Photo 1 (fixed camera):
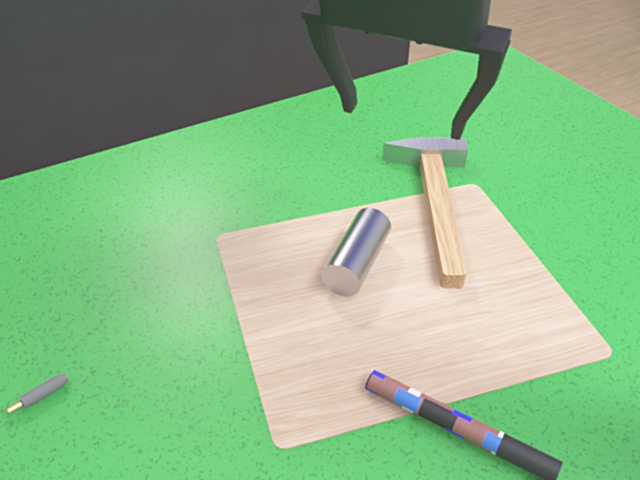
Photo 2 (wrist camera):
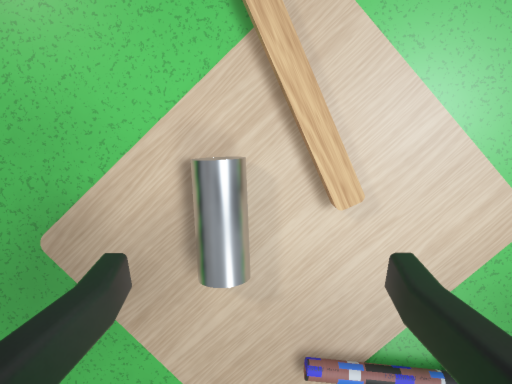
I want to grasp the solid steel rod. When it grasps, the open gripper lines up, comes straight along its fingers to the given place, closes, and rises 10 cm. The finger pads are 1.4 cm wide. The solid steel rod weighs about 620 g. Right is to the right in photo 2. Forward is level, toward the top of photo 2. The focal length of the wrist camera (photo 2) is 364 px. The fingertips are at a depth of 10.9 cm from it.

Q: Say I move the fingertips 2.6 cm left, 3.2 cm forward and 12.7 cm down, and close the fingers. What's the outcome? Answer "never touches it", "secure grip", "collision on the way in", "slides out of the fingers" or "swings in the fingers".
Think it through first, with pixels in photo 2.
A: Open fingertips: (155, 148) and (277, 148)
Their height above the table: 2.3 cm
Way in: clear.
The fingers overlap it by 1.5 cm from their tips.
They meet a corner or a slope.
That's too steep for friction to hold.
Answer: slides out of the fingers

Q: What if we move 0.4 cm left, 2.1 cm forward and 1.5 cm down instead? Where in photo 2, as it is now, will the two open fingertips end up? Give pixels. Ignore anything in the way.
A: (129, 194) and (361, 194)

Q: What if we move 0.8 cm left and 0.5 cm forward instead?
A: (101, 256) and (359, 256)

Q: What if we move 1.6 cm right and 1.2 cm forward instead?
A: (182, 233) and (443, 233)

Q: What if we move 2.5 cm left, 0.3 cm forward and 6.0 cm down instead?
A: (120, 216) and (287, 216)

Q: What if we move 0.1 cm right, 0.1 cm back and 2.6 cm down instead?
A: (158, 248) and (366, 248)
